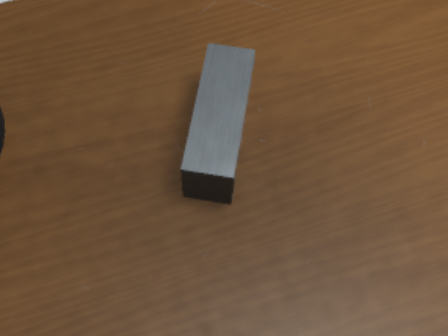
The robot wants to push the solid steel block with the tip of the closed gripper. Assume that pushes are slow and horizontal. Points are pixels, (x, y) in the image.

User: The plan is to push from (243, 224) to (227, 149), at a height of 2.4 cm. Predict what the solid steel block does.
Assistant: It slides along with almost no turn.
